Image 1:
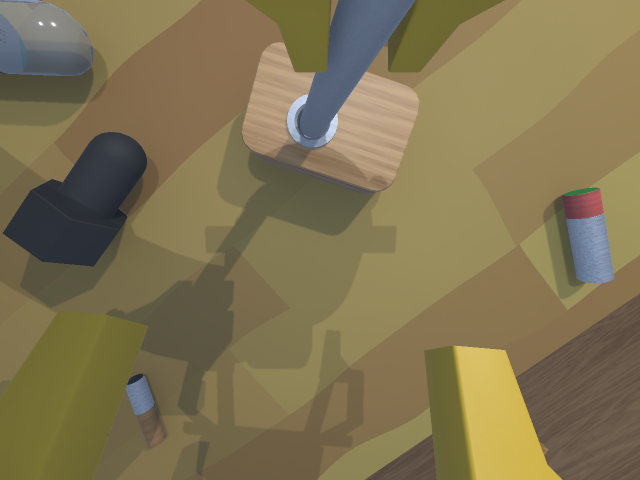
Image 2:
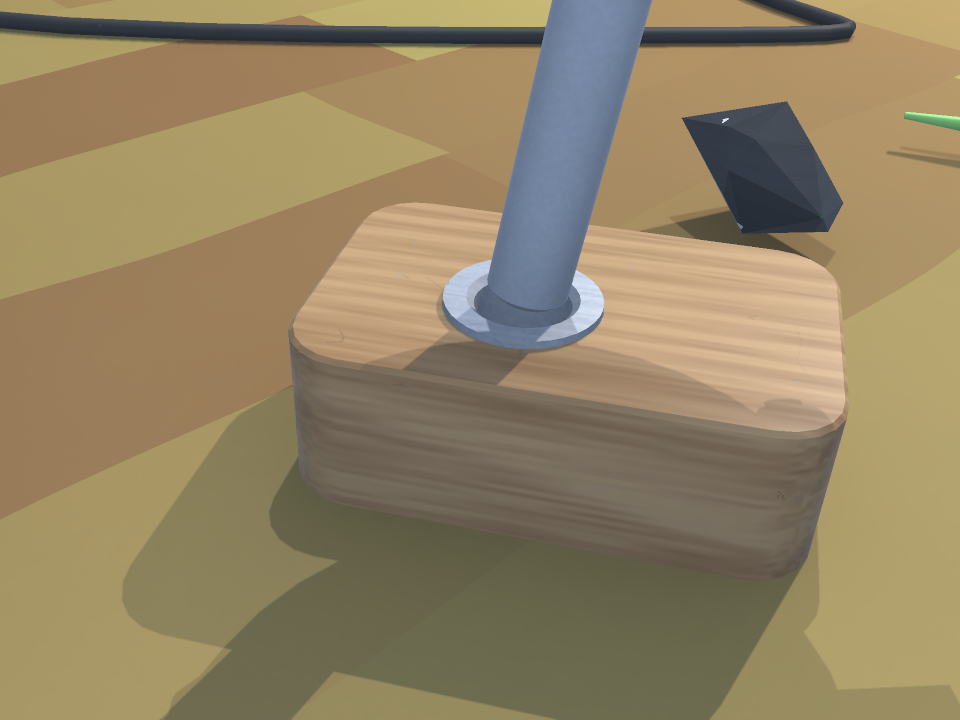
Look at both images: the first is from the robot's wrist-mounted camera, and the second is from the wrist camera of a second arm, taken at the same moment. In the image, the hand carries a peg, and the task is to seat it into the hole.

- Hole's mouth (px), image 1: [312, 121]
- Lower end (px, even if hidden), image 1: [312, 125]
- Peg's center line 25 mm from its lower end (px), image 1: [323, 102]
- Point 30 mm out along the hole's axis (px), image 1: [311, 91]
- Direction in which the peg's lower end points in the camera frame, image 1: [-0.16, -0.15, 0.98]
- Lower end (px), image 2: [526, 294]
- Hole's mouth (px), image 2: [523, 297]
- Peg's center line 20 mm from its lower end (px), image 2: [560, 160]
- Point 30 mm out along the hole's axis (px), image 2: [536, 89]
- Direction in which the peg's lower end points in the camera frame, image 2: [-0.19, 0.81, 0.55]
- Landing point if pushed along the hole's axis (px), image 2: [525, 305]
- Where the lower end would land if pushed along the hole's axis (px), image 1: [312, 126]
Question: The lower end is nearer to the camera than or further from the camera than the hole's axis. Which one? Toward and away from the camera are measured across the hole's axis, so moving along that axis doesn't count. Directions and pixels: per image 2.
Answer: Nearer
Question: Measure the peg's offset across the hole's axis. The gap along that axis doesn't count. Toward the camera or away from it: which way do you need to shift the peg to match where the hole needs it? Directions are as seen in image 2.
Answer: Away
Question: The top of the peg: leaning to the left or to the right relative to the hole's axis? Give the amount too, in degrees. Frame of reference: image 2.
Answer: 9 deg right
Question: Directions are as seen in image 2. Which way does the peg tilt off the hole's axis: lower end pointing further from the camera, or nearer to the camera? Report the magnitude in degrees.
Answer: 1 deg nearer
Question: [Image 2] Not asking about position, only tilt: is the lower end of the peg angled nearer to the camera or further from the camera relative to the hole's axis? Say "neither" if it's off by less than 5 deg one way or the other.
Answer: neither
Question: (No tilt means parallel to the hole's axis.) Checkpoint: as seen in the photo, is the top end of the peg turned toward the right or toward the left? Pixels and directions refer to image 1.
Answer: right
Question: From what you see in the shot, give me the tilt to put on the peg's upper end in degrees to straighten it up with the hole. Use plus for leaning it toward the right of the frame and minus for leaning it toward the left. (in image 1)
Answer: -9°
